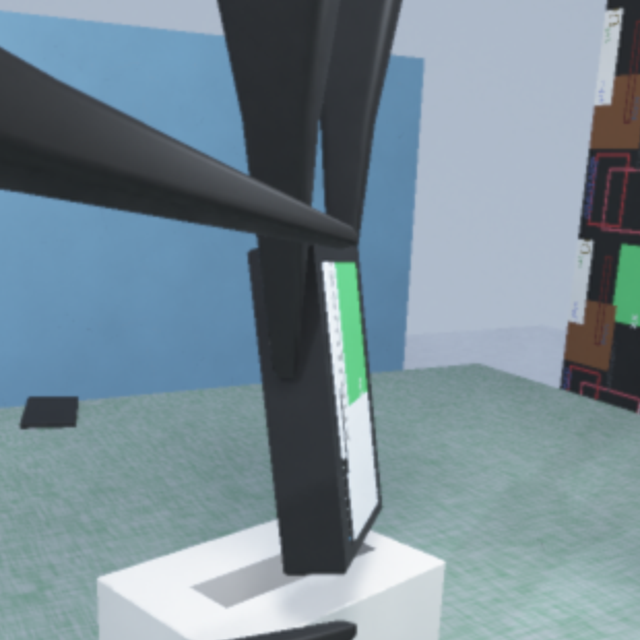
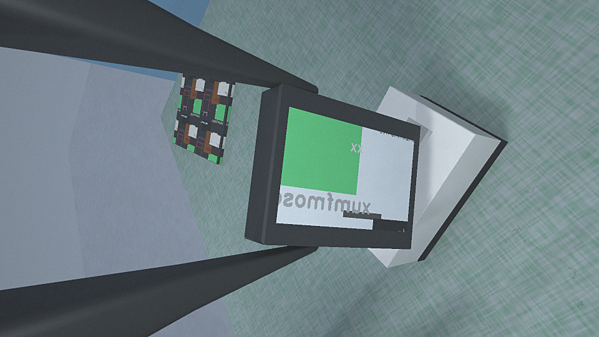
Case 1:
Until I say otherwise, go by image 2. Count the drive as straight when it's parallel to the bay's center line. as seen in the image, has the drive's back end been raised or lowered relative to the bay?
it's been raised.
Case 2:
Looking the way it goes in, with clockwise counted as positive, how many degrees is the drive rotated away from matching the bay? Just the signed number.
-33.2
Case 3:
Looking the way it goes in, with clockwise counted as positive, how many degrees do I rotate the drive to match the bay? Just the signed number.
+33.2
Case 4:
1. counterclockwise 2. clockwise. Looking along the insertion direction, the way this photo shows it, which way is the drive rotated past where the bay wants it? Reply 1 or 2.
1
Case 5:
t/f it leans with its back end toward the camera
false
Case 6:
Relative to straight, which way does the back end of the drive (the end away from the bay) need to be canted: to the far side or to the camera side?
Camera side
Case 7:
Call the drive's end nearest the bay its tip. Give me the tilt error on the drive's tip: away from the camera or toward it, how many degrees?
Toward the camera, 9.6°
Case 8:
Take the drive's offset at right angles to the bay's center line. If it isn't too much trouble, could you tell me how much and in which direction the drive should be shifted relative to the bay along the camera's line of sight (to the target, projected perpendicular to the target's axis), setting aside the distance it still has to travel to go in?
16.9 mm away from the camera
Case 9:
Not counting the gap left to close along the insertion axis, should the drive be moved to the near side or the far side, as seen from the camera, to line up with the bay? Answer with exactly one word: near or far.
far
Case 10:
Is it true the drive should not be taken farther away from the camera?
No
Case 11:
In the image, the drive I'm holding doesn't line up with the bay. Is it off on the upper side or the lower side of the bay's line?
lower
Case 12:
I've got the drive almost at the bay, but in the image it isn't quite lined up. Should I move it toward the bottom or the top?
top
